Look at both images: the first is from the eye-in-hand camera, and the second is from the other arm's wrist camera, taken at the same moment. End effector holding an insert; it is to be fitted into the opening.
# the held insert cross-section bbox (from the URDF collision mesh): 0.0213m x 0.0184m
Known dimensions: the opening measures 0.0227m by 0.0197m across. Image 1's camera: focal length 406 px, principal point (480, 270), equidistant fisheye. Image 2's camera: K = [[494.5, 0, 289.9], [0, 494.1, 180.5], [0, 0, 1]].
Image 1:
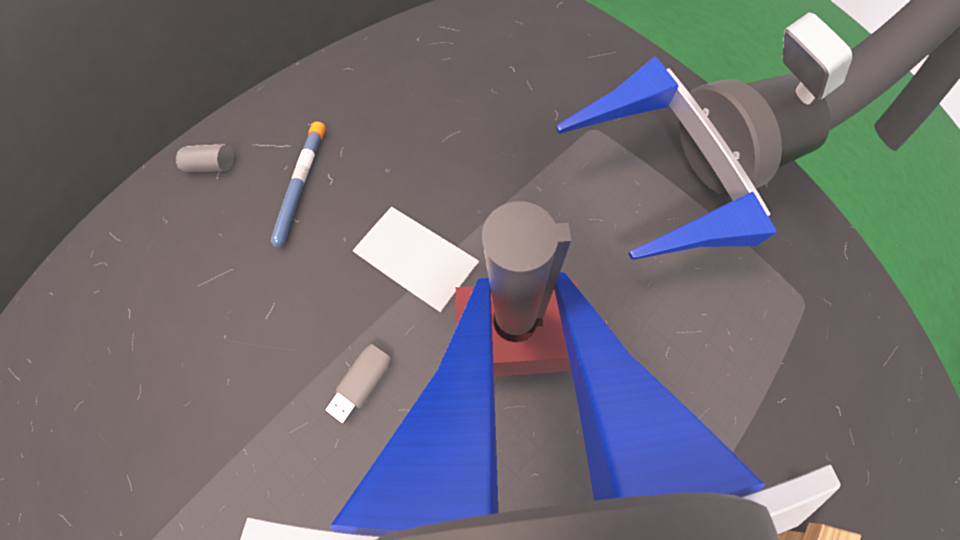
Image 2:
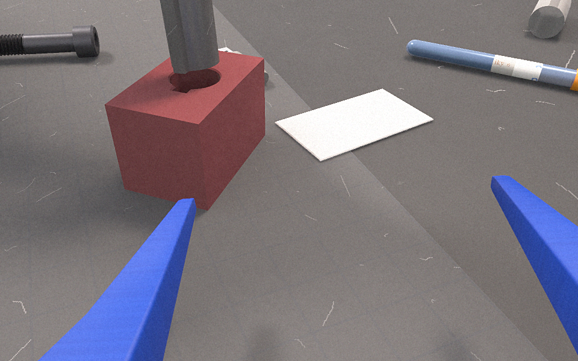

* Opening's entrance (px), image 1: (515, 320)
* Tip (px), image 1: (515, 314)
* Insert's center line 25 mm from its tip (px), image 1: (516, 301)
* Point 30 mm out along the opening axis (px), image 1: (520, 298)
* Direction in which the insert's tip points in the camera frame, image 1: [0.07, 0.32, 0.94]
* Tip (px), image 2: (195, 62)
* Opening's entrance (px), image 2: (194, 77)
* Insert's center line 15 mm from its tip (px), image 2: (189, 23)
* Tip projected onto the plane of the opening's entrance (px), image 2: (197, 77)
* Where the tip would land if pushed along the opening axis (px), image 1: (514, 318)
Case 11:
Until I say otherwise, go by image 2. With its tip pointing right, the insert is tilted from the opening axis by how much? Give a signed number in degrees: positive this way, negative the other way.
3
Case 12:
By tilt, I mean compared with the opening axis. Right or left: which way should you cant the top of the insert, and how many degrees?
Right, 3 degrees
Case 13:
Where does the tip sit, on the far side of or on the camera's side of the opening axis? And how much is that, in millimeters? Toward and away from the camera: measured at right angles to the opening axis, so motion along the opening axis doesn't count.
0.5 mm to the camera's side
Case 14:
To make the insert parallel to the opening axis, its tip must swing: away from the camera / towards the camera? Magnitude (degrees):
6 degrees away
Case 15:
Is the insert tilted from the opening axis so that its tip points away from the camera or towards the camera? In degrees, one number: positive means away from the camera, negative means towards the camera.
-6
